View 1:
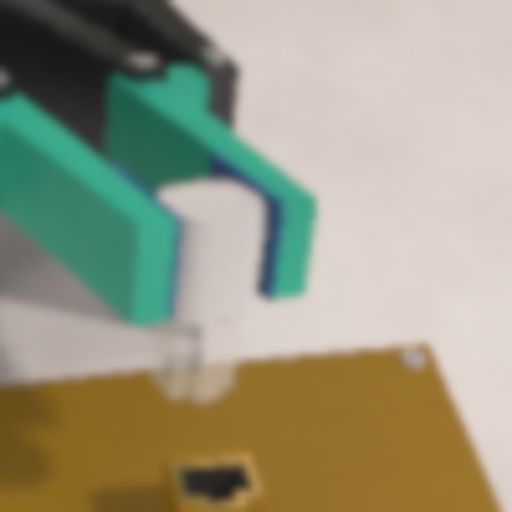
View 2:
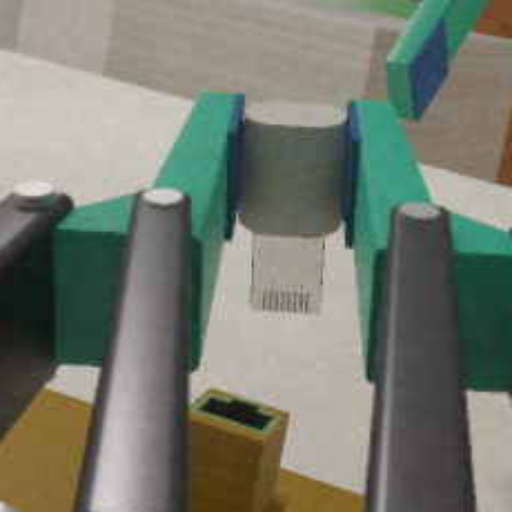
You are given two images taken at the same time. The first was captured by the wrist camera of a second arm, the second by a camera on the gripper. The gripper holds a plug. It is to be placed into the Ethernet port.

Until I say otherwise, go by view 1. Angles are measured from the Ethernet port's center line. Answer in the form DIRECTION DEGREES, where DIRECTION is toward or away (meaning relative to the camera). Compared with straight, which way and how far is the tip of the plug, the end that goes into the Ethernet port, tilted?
toward 12

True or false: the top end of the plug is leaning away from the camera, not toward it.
True

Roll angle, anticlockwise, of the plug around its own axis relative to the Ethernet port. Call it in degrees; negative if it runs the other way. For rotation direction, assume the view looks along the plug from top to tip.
17

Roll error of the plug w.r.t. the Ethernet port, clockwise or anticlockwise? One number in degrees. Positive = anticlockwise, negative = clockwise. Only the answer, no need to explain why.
17

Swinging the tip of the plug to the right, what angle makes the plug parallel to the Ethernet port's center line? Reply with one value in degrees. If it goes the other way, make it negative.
1

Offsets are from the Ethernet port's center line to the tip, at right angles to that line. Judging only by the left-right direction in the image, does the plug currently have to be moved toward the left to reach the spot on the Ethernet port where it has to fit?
No

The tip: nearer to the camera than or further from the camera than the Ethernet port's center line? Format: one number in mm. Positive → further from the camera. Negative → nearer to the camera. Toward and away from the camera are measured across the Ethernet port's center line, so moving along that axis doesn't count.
0.2

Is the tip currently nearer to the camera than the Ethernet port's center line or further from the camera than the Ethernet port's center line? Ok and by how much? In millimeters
0.2 mm further

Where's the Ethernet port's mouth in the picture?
(216, 479)

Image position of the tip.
(191, 384)

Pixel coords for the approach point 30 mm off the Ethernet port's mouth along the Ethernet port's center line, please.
(229, 352)

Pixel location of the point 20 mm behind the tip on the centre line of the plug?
(202, 277)

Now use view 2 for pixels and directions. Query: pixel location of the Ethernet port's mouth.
(236, 413)

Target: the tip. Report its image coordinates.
(285, 304)

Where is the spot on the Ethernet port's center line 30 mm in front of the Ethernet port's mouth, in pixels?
(267, 247)

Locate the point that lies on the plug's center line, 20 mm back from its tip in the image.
(291, 192)

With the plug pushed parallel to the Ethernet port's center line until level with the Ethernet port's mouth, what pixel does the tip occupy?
(261, 426)

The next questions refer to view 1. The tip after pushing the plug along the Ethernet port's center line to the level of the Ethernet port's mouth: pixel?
(183, 475)

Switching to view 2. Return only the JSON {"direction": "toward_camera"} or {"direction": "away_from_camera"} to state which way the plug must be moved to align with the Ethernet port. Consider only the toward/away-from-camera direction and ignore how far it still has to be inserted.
{"direction": "away_from_camera"}

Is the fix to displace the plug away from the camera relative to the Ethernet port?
Yes

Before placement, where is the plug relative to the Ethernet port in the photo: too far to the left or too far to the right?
It's too far to the right.

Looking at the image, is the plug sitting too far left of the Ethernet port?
No
